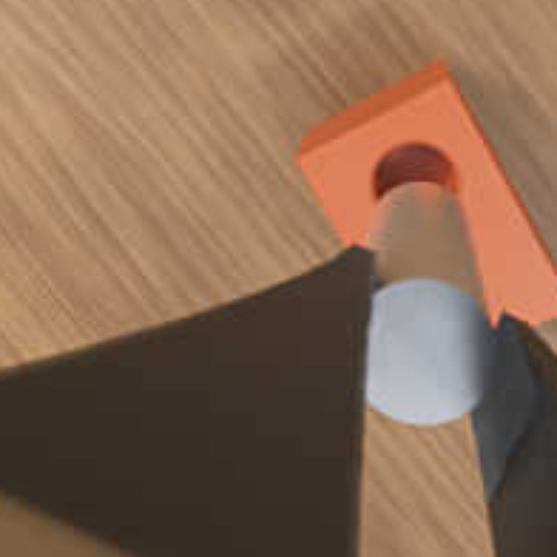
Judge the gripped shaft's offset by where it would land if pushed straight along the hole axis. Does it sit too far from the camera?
No.

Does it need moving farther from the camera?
Yes.

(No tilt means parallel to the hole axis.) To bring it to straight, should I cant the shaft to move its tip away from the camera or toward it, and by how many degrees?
Tip toward the camera, 4°

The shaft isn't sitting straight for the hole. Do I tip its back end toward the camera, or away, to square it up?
Away

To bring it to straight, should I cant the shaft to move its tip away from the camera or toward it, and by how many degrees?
Tip toward the camera, 4°
